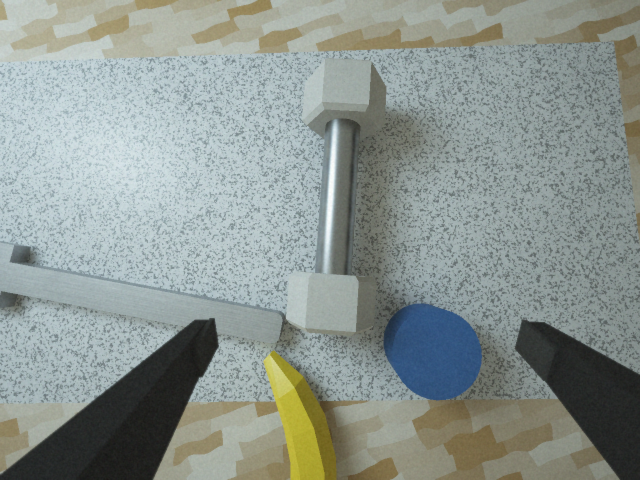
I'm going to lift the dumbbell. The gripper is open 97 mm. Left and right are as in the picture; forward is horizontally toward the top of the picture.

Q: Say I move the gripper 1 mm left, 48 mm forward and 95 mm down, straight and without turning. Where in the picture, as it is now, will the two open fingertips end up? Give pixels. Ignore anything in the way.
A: (271, 227) and (418, 227)

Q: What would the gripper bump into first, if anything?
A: Nothing
